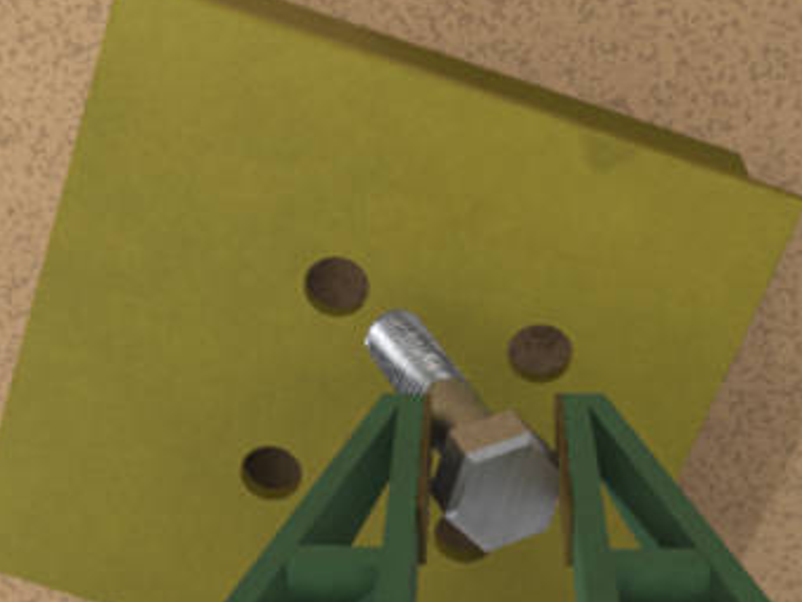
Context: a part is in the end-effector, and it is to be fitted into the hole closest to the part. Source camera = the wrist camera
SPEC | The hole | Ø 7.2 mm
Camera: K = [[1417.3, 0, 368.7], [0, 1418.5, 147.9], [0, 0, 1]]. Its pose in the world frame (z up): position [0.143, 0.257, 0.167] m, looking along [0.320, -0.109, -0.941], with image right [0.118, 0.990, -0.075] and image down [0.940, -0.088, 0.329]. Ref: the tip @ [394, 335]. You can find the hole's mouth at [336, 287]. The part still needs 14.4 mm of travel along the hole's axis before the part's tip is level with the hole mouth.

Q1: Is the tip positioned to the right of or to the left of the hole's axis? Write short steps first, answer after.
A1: Tip at [394, 335], hole at [336, 287]
Gap along the axis ≈ 14.4 mm
Pushed straight in, it lands at [402, 274]
Its miss has a component of 62.4 px to the right
Scale that way ≈ 9.28 px/mm
Offset = 62.4 / 9.28 = 6.7 mm
Answer: right
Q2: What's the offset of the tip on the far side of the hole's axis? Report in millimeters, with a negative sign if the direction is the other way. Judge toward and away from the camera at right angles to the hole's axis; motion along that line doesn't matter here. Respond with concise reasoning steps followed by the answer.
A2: Tip at [394, 335], hole at [336, 287]
Gap along the axis ≈ 14.4 mm
Pushed straight in, it lands at [402, 274]
Its miss has a component of 23.6 px nearer to the camera
Scale that way ≈ 8.46 px/mm
Offset = 23.6 / 8.46 = 2.8 mm
Answer: -2.8
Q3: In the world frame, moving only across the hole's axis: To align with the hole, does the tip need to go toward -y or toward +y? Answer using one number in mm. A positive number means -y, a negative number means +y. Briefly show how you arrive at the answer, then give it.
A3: Move to the right ≈ -6.7 mm, along [0.28, 0.96, 0.00]
Move further from the camera ≈ 2.8 mm, along [0.96, -0.28, 0.00]
y: -6.7 × 0.96 + 2.8 × -0.28 = -7.2 mm
Answer: 7.2
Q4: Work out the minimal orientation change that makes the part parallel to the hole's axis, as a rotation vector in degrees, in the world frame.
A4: [21, -1, 0]
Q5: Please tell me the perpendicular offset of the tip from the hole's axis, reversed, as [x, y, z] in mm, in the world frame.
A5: [0.8, -7.2, 0.0]
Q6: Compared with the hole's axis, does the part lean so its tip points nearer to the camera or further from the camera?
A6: further
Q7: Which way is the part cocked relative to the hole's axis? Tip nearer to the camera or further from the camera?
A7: further
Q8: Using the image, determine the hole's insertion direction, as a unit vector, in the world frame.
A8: [0.00, 0.00, -1.00]
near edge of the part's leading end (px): [398, 308]
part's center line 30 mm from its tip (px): [510, 496]
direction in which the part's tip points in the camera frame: [-0.29, -0.30, 0.91]
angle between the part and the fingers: 21°
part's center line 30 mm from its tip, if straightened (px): [371, 510]
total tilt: 21°
